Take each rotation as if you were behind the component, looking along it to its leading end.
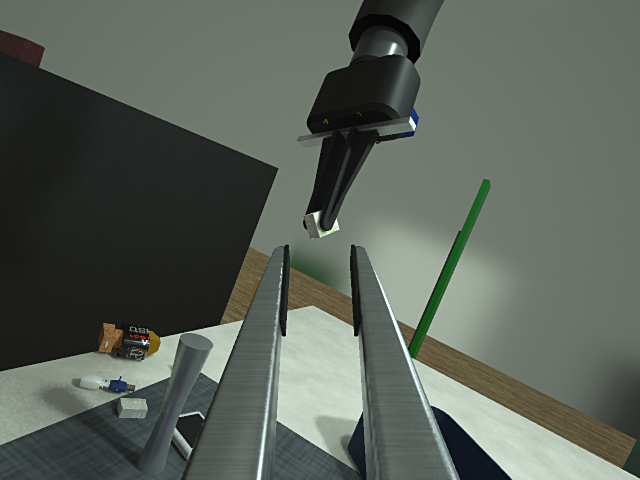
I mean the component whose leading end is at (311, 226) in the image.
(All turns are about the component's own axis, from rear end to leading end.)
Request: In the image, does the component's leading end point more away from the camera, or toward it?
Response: Toward
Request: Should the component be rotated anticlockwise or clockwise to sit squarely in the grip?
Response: Anticlockwise
